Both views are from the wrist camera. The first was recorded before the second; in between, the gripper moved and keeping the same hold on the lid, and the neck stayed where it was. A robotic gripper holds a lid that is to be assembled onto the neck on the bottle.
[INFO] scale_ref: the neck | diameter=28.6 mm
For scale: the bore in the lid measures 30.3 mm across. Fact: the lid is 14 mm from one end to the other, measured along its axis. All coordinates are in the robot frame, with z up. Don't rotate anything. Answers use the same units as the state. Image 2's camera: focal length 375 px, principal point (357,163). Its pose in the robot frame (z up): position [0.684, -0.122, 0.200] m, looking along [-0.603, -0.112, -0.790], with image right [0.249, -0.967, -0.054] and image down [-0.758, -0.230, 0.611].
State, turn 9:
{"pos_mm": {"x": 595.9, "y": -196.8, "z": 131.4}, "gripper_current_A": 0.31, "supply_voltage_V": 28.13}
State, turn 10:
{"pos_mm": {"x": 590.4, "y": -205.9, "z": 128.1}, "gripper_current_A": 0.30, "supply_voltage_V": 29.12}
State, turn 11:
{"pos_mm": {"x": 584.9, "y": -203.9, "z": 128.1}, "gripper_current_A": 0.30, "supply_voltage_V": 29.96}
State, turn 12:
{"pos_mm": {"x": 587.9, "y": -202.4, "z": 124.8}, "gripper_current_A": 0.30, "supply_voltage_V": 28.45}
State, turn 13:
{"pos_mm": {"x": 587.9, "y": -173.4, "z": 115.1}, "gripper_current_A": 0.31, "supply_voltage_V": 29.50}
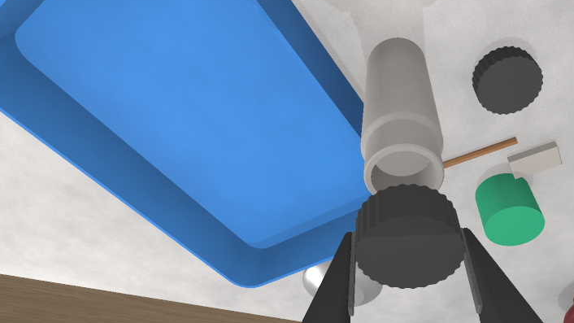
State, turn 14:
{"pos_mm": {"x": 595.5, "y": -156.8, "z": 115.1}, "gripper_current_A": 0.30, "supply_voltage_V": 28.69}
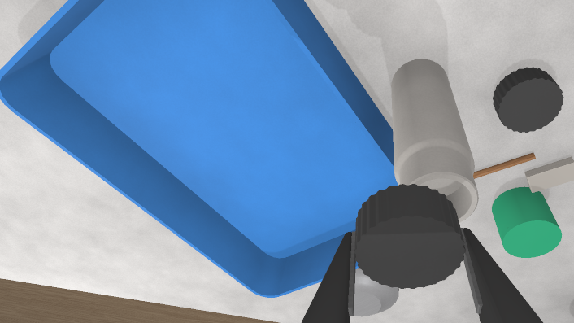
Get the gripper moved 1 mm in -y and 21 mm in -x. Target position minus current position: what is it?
{"x": -21.0, "y": -1.0, "z": 0.0}
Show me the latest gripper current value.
0.30 A
